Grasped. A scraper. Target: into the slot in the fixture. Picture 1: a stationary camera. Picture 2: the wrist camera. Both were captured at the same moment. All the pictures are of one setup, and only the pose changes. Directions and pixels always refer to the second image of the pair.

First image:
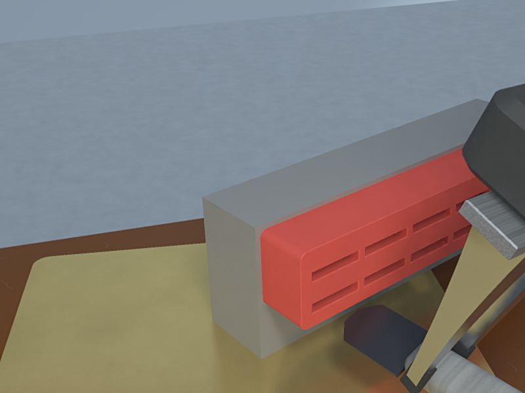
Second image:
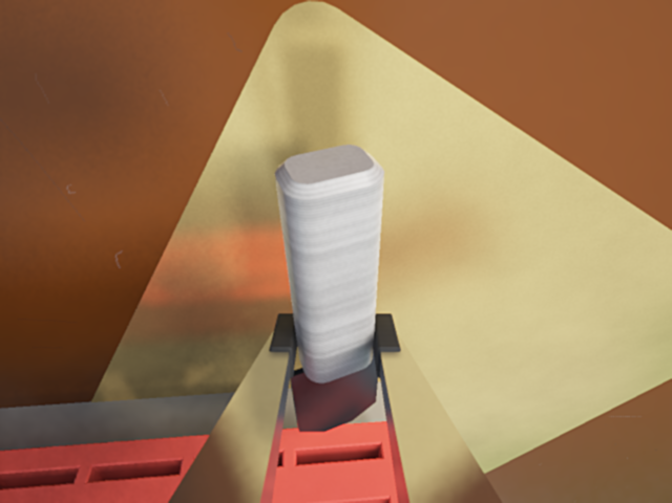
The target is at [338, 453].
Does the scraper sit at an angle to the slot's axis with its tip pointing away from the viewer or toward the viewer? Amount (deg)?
Toward, 1 degree

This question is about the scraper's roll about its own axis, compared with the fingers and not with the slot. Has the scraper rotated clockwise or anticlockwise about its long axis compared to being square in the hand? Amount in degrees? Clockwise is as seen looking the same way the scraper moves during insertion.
Anticlockwise, 22 degrees
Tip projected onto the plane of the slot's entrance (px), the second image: [337, 439]

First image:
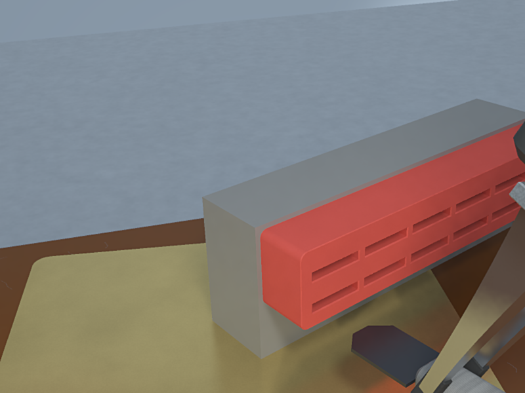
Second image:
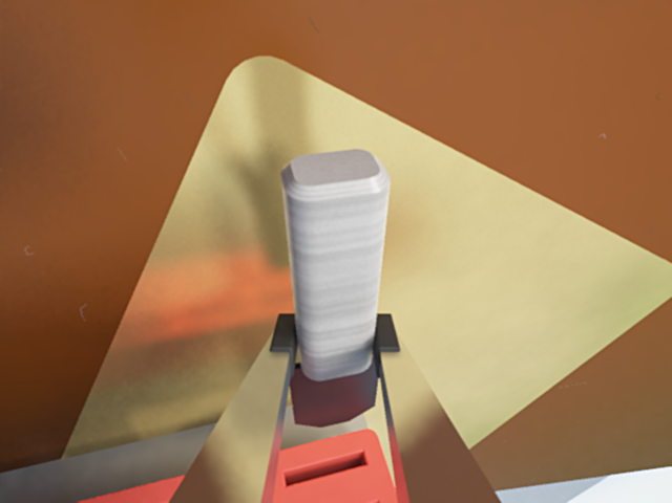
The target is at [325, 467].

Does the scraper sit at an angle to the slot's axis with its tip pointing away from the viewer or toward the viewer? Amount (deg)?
Away, 1 degree

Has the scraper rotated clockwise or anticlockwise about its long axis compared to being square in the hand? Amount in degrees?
Anticlockwise, 13 degrees
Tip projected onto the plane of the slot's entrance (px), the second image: [335, 450]

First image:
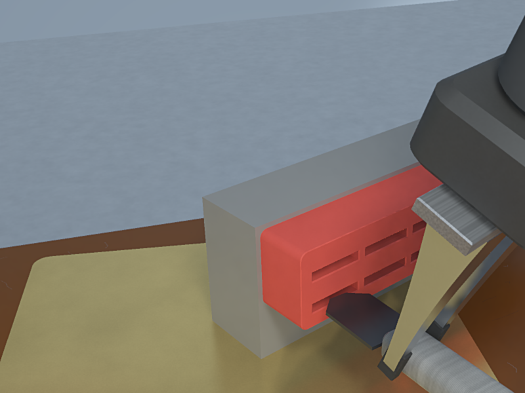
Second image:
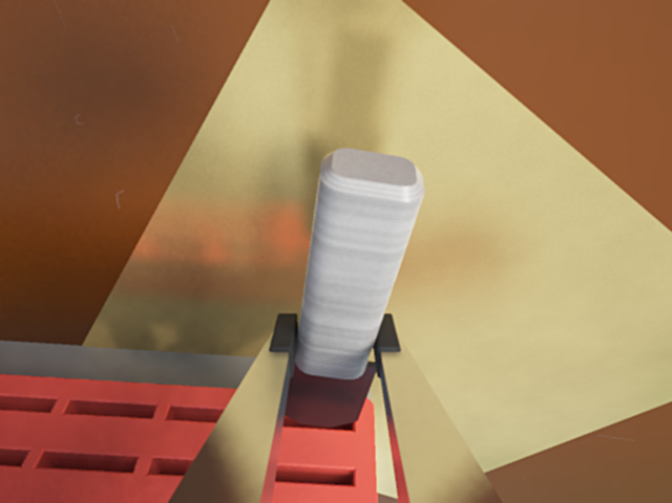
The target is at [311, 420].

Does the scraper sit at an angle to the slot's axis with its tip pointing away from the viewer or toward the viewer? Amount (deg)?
0 degrees

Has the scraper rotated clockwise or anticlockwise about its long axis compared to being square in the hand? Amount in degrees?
Clockwise, 4 degrees
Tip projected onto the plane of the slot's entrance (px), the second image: [314, 427]

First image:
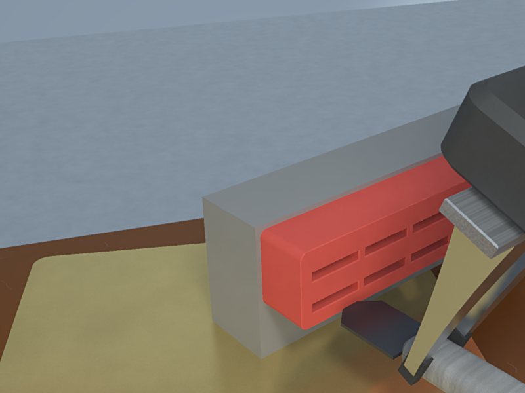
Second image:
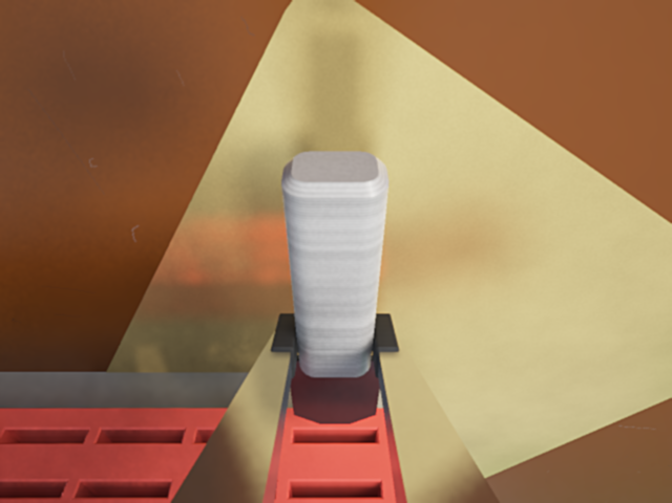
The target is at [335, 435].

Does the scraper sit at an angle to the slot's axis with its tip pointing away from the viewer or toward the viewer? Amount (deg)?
0 degrees

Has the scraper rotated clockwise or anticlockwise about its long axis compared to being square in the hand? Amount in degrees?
0 degrees
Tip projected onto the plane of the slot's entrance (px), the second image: [335, 435]

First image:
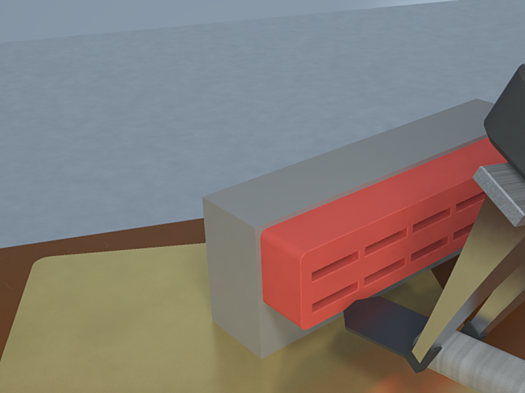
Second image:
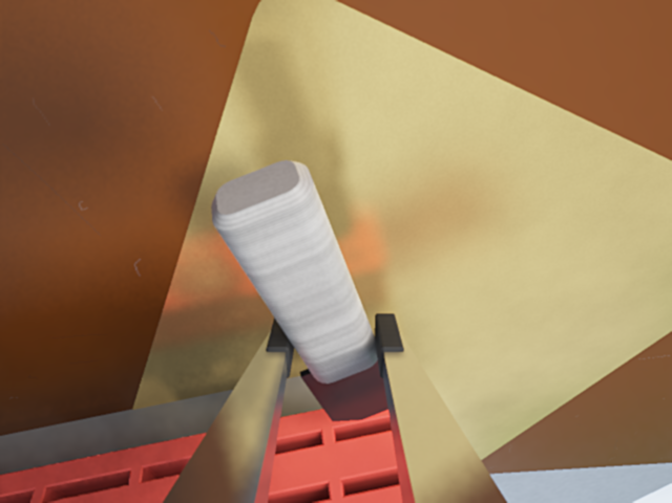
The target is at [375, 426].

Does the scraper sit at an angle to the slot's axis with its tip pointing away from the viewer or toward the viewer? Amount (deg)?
Away, 1 degree

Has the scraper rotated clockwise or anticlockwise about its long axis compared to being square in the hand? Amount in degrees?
Anticlockwise, 15 degrees
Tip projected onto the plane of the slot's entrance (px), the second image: [375, 425]

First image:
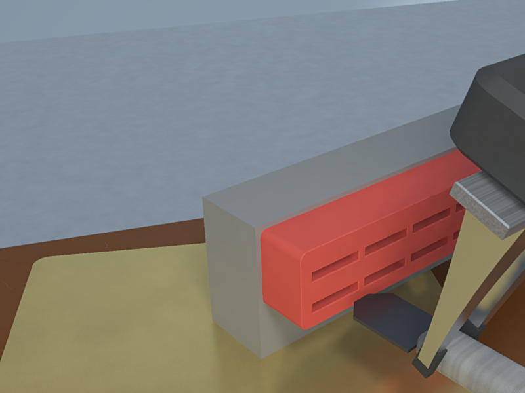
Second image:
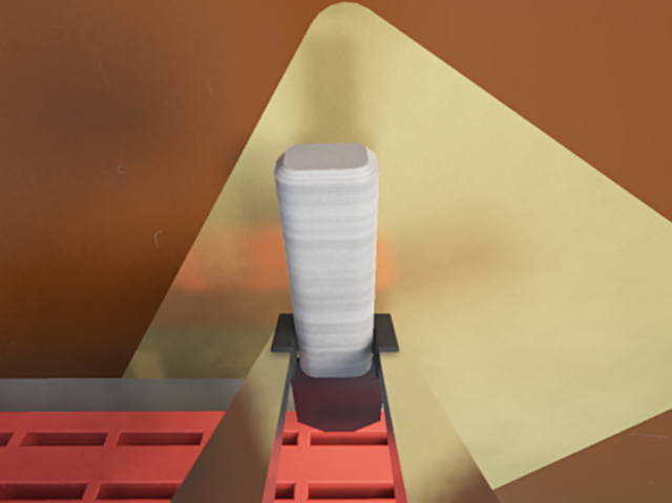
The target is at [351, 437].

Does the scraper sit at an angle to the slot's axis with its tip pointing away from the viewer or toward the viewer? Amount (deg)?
Toward, 1 degree

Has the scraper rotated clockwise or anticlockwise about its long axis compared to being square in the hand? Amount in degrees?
0 degrees
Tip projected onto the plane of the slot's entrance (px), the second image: [339, 447]
